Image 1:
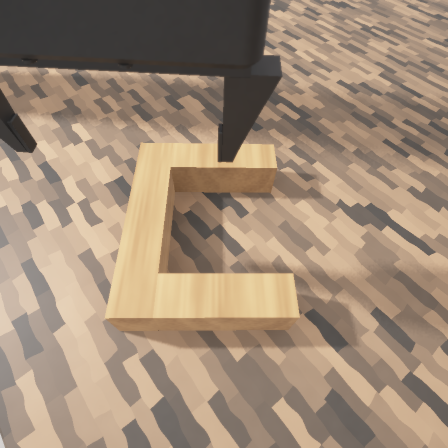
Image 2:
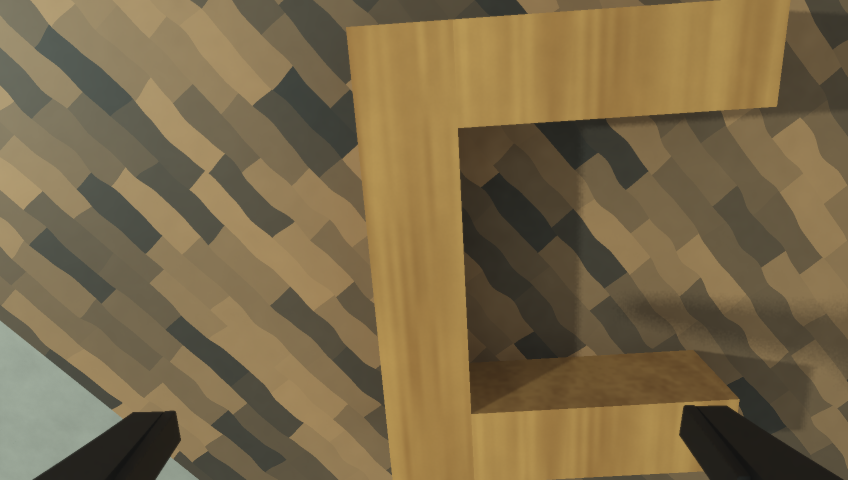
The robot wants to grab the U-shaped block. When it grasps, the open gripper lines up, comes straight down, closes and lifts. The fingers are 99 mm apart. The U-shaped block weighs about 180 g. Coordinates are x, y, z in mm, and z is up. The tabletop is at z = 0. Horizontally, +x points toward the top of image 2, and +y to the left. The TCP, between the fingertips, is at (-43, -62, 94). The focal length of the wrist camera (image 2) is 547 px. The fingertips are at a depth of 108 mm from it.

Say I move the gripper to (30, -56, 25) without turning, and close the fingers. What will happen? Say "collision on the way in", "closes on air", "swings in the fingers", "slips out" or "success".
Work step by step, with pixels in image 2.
Open fingertips: (231, 45) and (587, 40)
Their height above the table: 25 mm
Way in: a finger hits the U-shaped block at (603, 26).
Answer: collision on the way in
